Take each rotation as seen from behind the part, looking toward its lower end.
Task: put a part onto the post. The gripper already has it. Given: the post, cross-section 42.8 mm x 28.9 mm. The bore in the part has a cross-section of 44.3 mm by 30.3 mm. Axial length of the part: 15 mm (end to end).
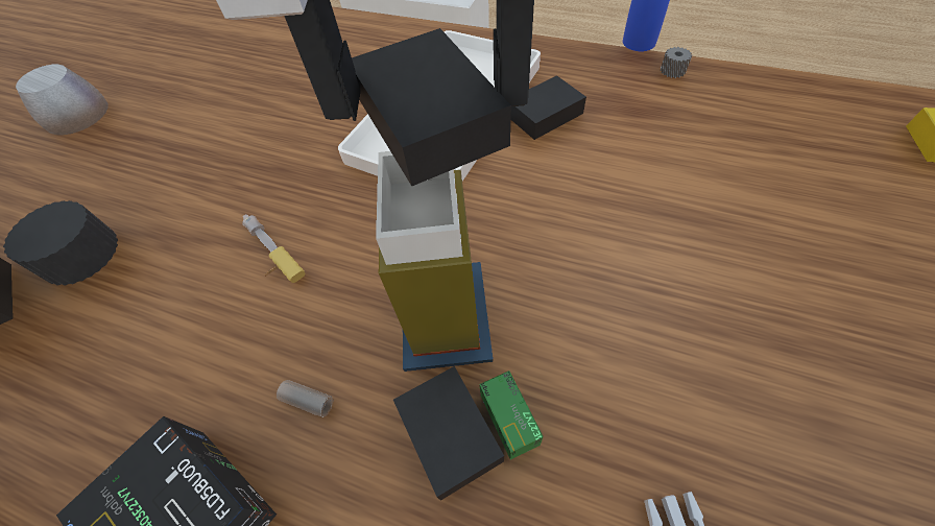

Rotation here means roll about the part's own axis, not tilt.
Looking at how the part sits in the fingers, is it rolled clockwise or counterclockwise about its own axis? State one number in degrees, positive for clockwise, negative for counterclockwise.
-25

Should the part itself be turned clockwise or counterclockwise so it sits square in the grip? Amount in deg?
Clockwise, 25 deg
